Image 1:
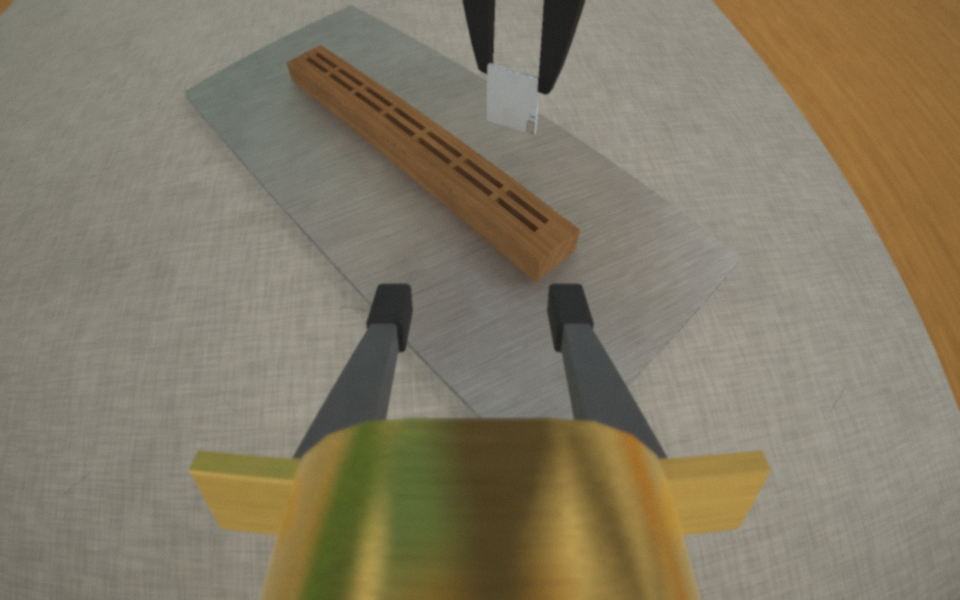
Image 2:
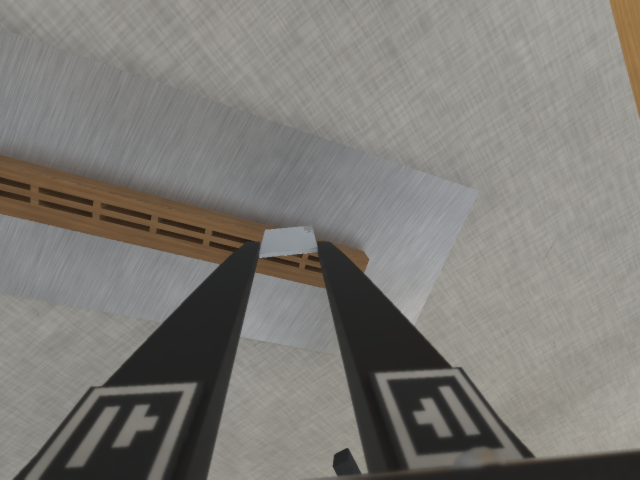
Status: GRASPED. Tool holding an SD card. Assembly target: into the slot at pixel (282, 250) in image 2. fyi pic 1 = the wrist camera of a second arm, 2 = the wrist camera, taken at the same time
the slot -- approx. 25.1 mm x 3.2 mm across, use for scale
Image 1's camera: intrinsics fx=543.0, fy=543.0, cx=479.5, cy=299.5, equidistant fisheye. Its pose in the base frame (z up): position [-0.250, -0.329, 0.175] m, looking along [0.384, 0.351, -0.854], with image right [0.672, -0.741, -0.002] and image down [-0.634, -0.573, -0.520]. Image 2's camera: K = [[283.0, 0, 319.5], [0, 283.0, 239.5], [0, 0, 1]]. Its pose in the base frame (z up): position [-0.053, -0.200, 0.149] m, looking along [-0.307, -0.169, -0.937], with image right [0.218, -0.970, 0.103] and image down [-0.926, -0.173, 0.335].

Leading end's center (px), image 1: (511, 126)
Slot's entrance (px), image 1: (483, 173)
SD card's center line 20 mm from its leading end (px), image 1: (512, 92)
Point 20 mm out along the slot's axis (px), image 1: (483, 141)
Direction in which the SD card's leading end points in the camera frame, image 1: [0.00, 0.52, 0.85]
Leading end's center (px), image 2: (288, 229)
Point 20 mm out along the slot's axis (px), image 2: (281, 264)
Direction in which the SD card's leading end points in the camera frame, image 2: [-0.10, -0.33, 0.94]
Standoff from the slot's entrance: 17 mm
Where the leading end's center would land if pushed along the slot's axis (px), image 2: (288, 220)
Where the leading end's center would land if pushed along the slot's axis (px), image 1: (509, 153)
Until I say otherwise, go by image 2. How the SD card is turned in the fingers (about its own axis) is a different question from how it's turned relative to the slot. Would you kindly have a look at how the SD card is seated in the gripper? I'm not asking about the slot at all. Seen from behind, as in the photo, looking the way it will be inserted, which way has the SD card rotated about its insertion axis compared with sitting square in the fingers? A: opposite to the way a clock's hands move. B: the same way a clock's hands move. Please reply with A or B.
A
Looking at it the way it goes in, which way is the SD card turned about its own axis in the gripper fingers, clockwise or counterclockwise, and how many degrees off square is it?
6° counterclockwise
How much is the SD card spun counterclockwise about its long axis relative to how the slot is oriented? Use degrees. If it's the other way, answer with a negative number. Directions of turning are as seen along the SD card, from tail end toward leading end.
21
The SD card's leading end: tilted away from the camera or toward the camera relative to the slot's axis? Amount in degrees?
0°
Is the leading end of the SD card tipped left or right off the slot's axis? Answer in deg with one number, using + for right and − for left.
0
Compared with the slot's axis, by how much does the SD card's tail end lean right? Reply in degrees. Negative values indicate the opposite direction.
0
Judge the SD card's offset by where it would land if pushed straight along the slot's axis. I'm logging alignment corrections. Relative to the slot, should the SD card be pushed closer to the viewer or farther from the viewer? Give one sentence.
It should be pushed farther from the viewer.
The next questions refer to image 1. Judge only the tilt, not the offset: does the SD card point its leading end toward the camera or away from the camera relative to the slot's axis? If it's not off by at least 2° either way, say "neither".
neither
